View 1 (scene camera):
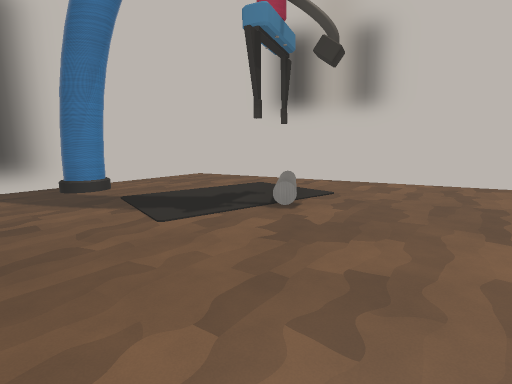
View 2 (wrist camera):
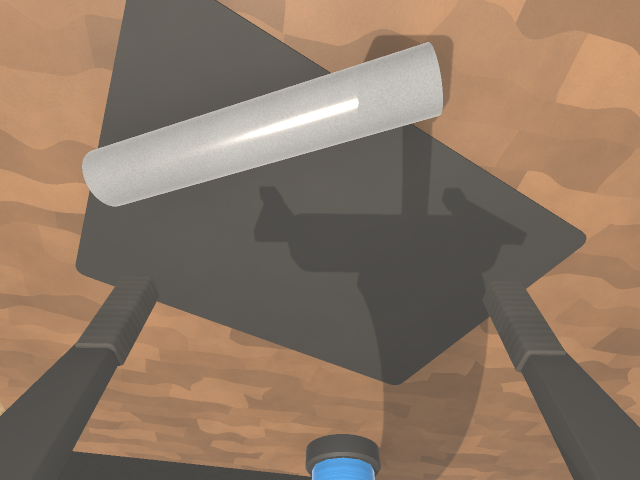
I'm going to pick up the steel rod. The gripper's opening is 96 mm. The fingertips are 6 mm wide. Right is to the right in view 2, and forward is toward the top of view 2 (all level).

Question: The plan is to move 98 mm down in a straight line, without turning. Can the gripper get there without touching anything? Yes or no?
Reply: No
